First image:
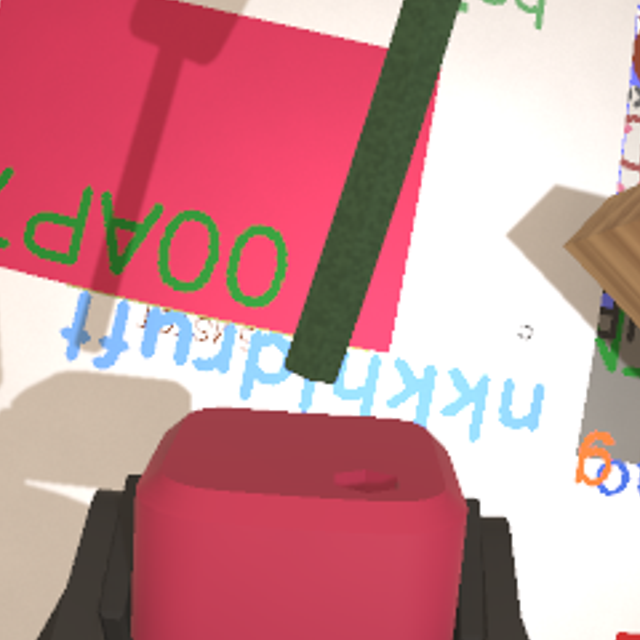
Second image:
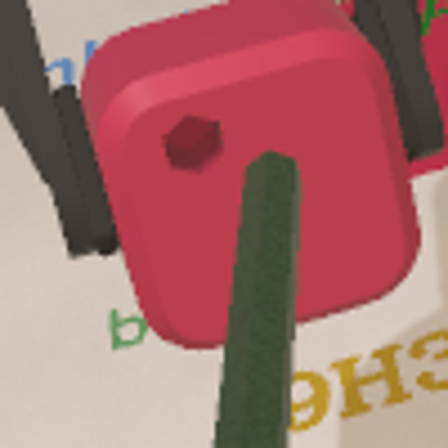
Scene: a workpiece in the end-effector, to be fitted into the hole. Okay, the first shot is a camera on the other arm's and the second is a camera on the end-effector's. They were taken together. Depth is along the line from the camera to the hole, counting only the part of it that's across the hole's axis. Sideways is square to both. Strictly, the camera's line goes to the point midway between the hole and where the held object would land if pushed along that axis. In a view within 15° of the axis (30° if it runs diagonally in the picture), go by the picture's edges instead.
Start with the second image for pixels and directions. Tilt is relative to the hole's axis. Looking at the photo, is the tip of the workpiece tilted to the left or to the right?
To the right.
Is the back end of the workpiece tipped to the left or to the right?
left
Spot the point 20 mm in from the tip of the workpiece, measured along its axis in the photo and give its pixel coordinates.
x=264, y=288
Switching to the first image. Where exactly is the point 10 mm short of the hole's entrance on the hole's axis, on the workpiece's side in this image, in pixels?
x=375, y=369
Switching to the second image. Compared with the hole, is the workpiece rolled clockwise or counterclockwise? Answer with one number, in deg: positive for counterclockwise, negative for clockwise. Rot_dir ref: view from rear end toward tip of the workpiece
-1
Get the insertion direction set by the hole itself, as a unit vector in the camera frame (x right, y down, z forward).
[-0.17, -0.20, 0.96]
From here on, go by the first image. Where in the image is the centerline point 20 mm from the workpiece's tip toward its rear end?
x=384, y=150
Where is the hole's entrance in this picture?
x=366, y=481
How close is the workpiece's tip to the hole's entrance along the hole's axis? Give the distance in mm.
9 mm
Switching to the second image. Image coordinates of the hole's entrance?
x=194, y=144
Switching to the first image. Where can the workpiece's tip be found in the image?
x=309, y=374
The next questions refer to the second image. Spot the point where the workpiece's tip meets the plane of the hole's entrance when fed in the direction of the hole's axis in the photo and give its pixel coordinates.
x=253, y=137
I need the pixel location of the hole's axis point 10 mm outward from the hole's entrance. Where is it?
x=213, y=186
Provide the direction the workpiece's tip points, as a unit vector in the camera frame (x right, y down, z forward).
[0.07, -0.27, 0.96]
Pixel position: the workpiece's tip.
x=273, y=174
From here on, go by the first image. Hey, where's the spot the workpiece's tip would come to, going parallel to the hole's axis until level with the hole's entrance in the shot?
x=302, y=473
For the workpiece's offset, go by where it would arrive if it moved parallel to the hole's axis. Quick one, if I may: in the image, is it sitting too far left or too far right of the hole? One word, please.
left
